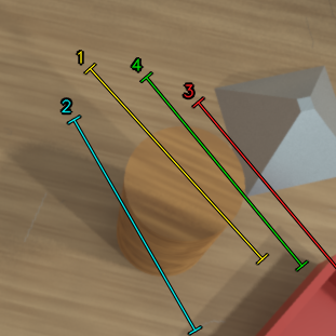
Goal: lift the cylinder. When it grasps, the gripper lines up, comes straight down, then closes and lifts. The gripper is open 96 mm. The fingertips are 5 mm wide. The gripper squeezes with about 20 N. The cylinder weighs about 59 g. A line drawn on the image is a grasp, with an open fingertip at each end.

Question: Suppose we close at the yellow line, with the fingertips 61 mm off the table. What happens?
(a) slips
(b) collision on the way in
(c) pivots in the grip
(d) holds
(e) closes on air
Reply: d
